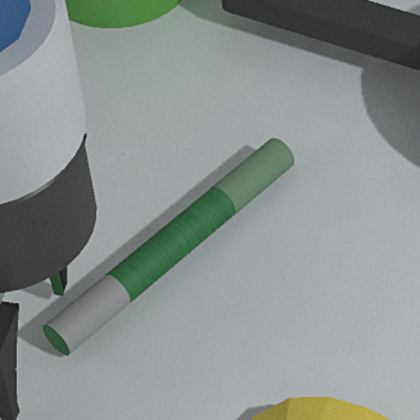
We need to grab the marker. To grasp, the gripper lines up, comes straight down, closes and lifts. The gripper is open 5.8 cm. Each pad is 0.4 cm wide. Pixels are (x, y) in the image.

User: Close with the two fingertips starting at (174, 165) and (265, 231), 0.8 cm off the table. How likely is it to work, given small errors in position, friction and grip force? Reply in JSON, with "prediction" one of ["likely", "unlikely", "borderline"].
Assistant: {"prediction": "borderline"}
